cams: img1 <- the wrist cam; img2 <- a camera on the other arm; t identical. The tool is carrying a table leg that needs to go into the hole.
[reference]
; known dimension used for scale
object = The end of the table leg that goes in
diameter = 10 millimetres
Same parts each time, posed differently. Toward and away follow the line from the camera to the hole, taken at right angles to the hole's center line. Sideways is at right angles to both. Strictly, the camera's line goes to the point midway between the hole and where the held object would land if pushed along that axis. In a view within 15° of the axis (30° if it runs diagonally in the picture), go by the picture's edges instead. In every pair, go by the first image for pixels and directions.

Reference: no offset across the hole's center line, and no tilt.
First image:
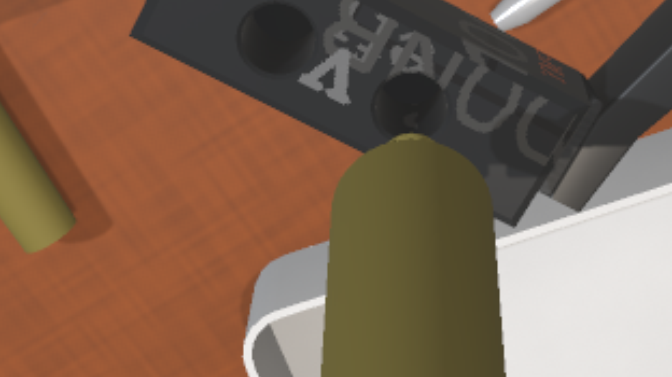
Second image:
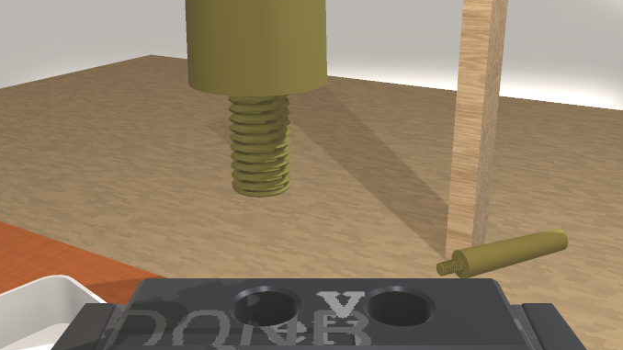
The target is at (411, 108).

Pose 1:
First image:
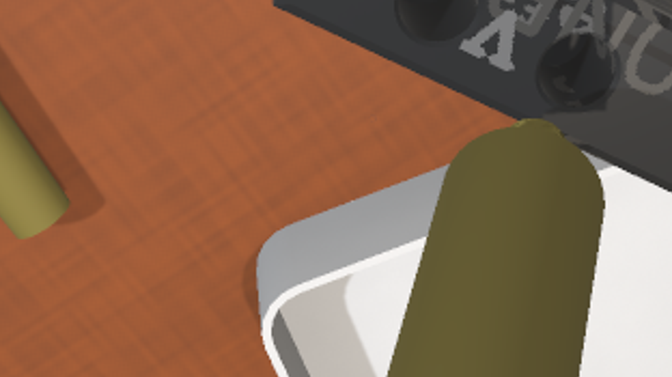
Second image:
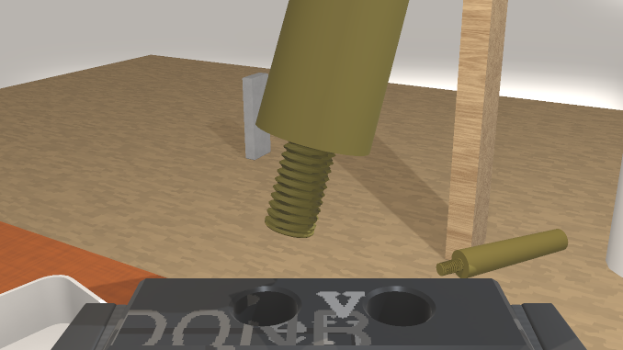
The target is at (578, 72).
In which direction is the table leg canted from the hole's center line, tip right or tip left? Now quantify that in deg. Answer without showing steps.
right, 14°
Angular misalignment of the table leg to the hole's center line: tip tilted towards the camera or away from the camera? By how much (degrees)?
away, 9°
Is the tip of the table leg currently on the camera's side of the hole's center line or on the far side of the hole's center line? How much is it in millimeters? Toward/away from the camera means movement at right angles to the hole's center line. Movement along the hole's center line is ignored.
far side, 2.3 mm
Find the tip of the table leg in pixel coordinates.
(534, 148)

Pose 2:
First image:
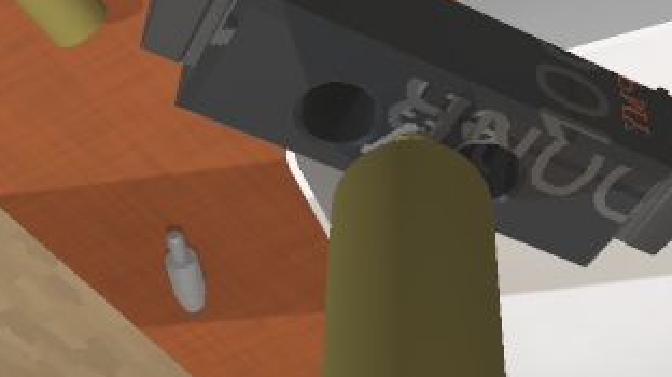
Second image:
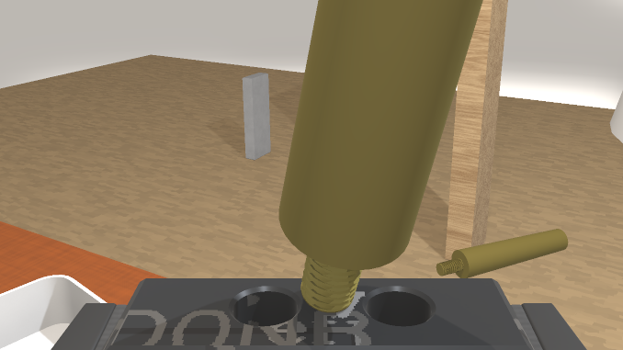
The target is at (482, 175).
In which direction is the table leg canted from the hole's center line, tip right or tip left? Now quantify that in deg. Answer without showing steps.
left, 1°
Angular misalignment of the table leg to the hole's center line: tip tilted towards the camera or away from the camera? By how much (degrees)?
away, 20°
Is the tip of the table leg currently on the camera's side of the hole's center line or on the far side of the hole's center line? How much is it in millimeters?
camera's side, 4.2 mm
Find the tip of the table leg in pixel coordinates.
(411, 163)

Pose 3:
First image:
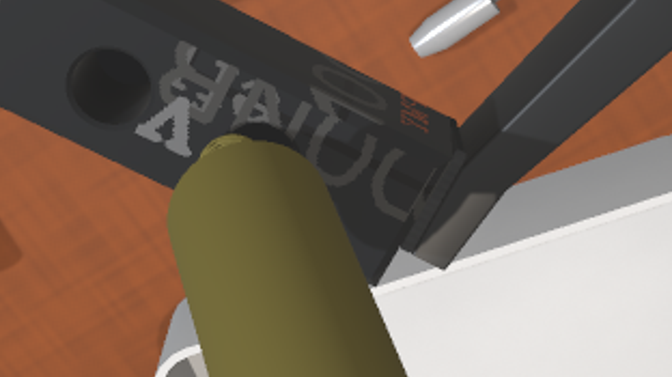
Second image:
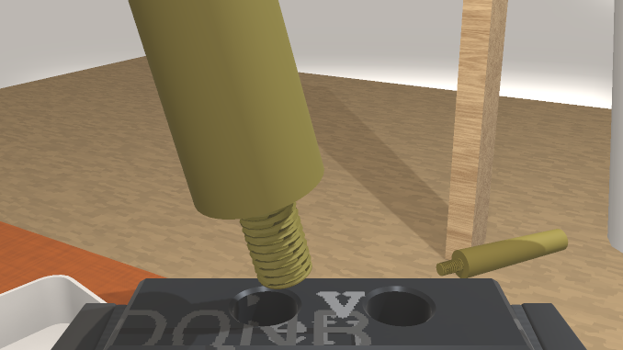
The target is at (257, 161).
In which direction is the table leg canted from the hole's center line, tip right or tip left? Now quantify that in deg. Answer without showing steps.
left, 14°
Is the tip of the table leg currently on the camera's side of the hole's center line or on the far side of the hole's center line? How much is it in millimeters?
camera's side, 1.3 mm
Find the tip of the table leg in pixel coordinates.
(231, 164)
